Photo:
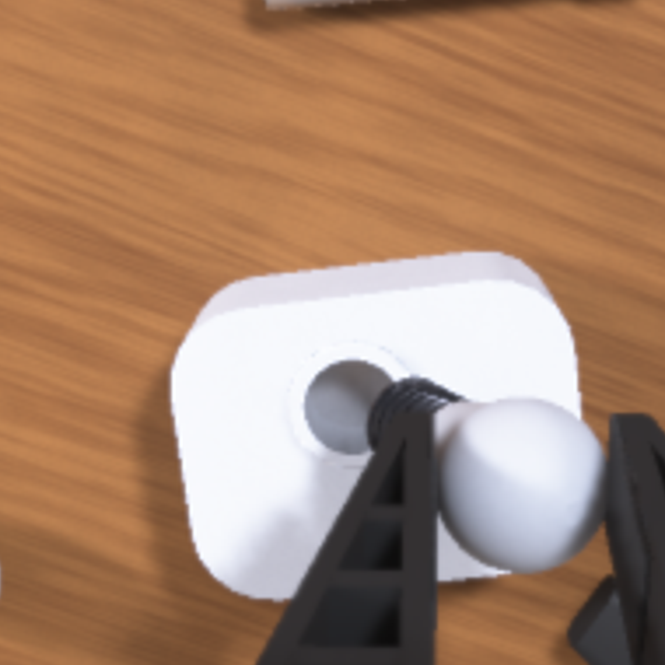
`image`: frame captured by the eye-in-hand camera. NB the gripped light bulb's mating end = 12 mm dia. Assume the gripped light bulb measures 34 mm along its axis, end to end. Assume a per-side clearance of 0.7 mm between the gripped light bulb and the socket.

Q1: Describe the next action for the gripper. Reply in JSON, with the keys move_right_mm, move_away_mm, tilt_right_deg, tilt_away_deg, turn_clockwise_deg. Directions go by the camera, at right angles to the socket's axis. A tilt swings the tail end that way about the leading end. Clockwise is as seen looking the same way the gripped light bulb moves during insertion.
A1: {"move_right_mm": -6.7, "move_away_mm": 2.9, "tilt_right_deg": -30, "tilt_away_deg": -3, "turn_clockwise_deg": 0}
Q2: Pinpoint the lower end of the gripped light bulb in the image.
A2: (405, 421)
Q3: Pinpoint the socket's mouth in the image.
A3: (353, 407)
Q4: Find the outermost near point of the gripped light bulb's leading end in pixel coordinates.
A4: (406, 376)
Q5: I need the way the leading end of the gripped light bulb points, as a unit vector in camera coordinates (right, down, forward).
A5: [-0.52, -0.23, 0.83]
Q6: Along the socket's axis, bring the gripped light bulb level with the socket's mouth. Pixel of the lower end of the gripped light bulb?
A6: (403, 386)
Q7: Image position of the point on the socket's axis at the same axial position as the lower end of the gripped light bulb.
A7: (350, 444)
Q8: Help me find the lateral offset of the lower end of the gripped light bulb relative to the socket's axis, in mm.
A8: 7.3 mm
